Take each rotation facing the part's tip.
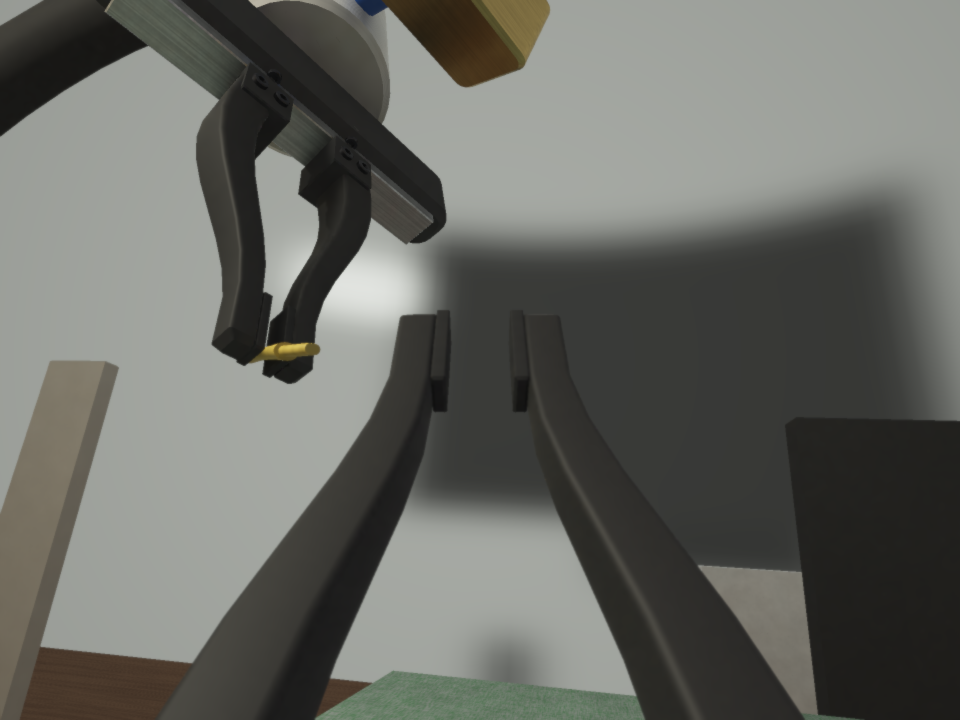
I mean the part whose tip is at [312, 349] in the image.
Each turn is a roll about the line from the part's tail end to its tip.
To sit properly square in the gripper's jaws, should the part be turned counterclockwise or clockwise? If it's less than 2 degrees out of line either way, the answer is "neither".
Clockwise

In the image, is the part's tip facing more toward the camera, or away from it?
Toward

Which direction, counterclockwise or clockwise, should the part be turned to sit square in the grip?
Clockwise
